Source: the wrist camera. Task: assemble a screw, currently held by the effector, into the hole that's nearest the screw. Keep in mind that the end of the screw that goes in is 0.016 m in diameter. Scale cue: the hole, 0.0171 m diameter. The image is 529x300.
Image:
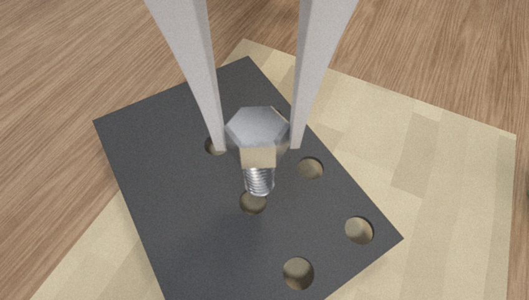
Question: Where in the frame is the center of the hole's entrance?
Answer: (253, 201)
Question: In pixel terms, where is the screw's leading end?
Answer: (259, 184)
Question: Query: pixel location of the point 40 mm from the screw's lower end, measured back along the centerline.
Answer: (257, 130)
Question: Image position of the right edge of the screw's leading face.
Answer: (273, 184)
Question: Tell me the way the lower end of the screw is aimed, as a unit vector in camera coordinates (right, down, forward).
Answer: [0.01, 0.67, 0.74]
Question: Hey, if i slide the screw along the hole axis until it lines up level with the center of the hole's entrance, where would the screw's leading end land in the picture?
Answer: (259, 201)
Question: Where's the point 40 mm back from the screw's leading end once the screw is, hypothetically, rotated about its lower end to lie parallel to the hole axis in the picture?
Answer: (259, 145)
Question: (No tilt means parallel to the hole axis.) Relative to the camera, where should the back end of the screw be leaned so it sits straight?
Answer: Toward the camera
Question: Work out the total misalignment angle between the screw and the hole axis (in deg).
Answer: 12 deg
